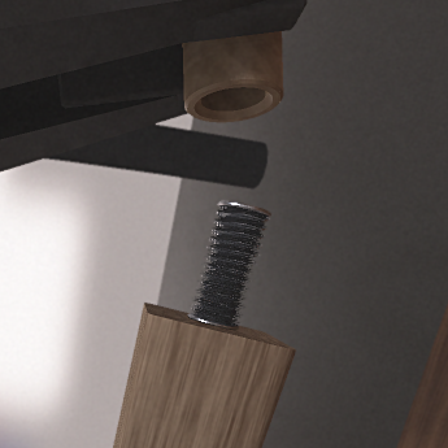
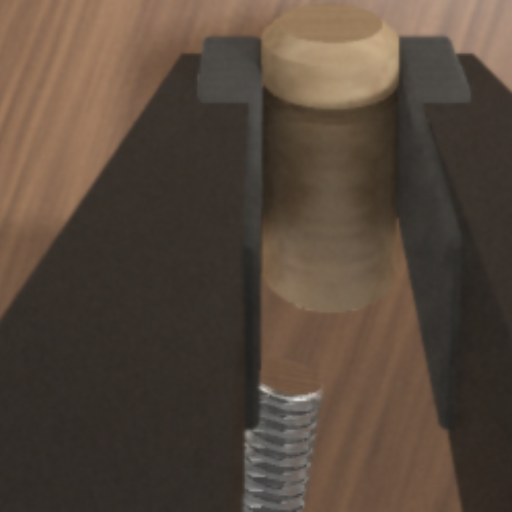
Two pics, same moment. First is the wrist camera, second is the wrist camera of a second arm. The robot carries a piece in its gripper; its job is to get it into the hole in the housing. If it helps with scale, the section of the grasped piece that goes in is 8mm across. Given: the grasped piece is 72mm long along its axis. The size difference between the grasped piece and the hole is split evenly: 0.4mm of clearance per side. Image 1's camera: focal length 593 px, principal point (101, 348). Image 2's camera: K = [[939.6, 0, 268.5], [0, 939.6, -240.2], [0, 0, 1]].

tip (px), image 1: (245, 207)
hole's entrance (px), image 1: (233, 104)
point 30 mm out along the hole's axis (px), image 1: (238, 323)
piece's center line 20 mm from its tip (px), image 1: (207, 340)
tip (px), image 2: (287, 376)
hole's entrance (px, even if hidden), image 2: (328, 270)
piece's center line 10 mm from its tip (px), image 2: (270, 483)
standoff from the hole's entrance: 13 mm
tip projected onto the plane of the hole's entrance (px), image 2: (287, 256)
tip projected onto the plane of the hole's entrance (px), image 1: (242, 116)
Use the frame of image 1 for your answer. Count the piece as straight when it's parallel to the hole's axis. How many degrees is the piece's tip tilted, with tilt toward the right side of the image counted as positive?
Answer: 17°
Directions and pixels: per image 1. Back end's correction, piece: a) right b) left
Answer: a
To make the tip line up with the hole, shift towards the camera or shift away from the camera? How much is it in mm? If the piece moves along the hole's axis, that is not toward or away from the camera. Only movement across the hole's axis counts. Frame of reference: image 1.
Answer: 4 mm towards
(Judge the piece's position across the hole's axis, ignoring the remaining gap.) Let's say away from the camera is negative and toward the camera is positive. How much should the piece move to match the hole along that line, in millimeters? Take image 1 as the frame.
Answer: +4 mm
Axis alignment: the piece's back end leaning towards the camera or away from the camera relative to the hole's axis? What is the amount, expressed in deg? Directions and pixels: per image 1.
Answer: 6° away
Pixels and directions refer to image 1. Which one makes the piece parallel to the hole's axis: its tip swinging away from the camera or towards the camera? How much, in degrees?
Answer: 6° away
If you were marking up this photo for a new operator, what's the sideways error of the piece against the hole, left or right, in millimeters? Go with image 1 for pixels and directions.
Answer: Right, 1 mm
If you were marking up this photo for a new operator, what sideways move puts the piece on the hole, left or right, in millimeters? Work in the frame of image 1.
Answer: Left, 1 mm
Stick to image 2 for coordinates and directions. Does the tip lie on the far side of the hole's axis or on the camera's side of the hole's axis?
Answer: far side
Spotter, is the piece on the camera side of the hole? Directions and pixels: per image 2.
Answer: No
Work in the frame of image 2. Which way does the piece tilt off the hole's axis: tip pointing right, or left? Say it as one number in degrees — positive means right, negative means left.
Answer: 9
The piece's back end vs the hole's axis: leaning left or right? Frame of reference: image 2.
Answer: left
